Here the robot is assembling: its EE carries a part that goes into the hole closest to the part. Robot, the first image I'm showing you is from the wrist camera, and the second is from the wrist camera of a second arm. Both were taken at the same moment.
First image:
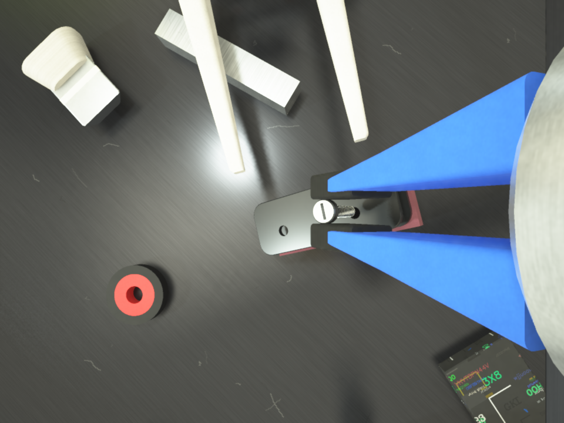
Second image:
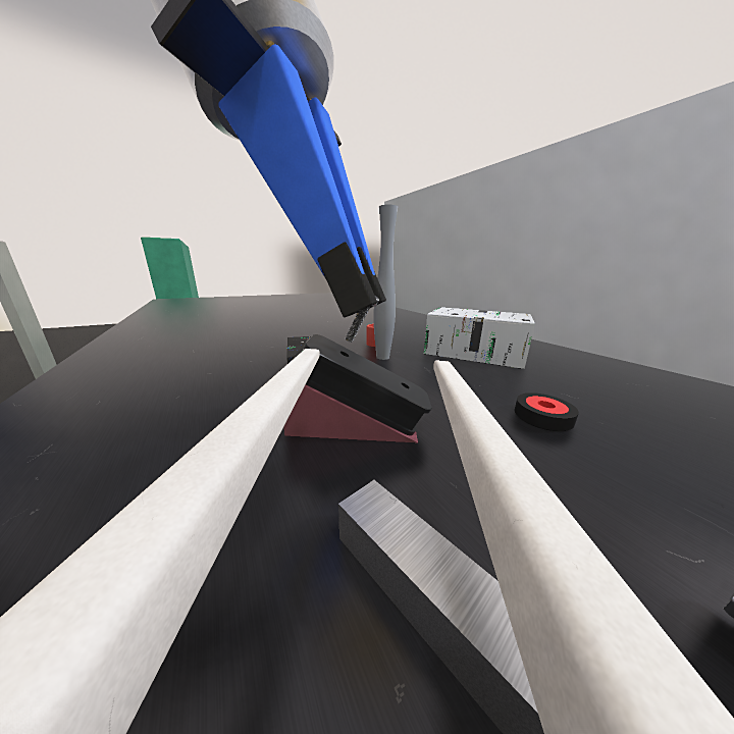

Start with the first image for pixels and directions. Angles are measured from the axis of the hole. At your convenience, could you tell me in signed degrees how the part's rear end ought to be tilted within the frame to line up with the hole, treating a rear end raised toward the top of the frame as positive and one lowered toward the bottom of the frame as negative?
-3°
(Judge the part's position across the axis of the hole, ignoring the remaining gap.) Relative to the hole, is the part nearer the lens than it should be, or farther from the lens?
Nearer
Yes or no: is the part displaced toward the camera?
Yes
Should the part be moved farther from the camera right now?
Yes
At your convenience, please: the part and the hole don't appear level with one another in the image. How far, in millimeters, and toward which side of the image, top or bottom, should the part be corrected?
Toward the bottom, 1.0 mm
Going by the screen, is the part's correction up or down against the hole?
The correction is down on the screen.
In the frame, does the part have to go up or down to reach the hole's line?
It has to go down in the frame.
